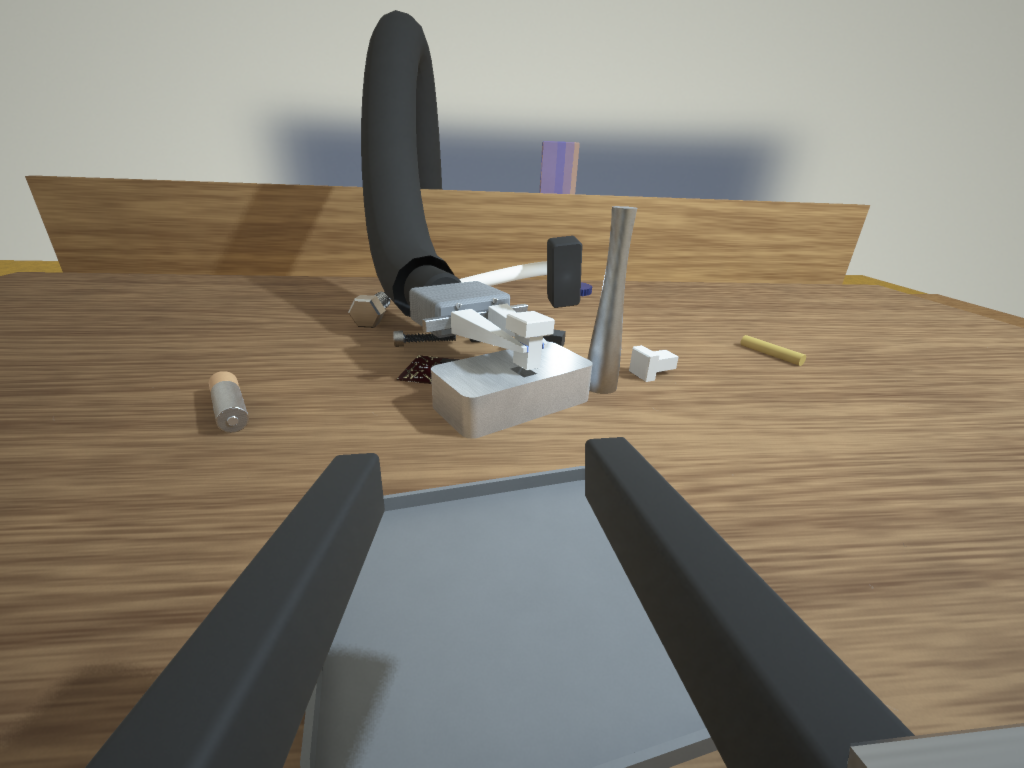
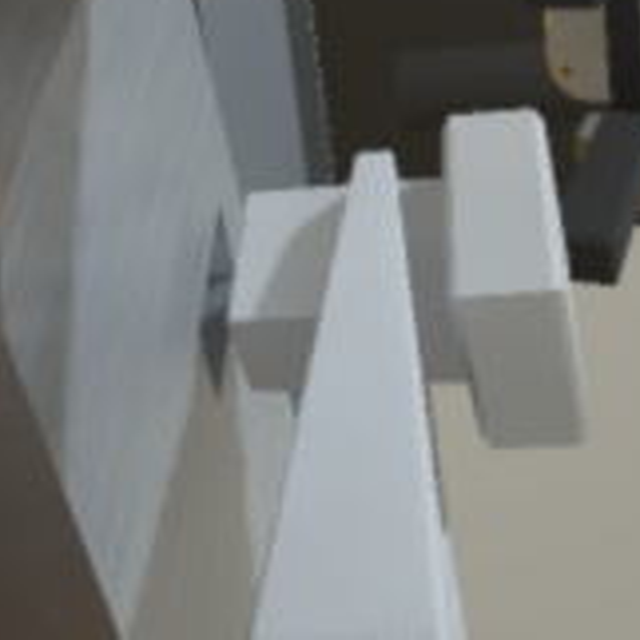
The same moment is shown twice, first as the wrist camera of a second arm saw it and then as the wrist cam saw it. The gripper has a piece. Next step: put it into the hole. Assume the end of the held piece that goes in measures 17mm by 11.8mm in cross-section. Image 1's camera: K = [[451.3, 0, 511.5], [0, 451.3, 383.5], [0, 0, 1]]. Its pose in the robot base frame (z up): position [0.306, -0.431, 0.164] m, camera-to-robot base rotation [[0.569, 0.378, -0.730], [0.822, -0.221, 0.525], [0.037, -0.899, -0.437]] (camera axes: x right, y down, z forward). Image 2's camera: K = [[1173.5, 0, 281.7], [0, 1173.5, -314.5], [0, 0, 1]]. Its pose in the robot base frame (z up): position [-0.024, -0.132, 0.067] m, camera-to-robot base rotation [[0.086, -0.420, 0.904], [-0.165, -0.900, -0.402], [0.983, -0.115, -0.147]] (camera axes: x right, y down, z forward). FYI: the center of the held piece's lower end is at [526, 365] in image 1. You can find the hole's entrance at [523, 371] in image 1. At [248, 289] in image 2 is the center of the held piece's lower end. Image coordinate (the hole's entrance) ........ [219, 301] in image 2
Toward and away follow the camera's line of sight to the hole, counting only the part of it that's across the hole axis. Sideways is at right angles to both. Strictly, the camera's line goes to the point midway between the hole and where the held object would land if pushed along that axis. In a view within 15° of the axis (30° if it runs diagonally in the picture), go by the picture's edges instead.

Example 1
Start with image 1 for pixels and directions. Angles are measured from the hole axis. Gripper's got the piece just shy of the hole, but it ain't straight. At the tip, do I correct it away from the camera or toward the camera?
Away

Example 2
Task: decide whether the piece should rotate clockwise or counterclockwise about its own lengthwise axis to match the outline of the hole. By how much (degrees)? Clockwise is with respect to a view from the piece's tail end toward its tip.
0 deg

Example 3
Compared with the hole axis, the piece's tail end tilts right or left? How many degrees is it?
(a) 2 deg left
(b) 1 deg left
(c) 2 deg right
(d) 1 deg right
c

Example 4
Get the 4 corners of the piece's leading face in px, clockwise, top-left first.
[512, 362], [525, 360], [539, 368], [526, 370]

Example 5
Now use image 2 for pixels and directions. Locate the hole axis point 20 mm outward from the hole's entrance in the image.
[388, 295]

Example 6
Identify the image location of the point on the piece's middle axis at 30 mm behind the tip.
[507, 272]

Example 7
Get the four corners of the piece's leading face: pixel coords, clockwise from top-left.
[246, 193], [267, 261], [250, 392], [225, 321]

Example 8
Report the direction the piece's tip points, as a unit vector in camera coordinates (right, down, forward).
[-0.97, 0.15, 0.18]

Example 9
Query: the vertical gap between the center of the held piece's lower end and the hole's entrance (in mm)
4.0 mm

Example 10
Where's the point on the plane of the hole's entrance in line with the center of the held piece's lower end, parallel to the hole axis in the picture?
[215, 290]

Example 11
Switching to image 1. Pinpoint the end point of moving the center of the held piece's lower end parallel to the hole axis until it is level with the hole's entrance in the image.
[525, 370]
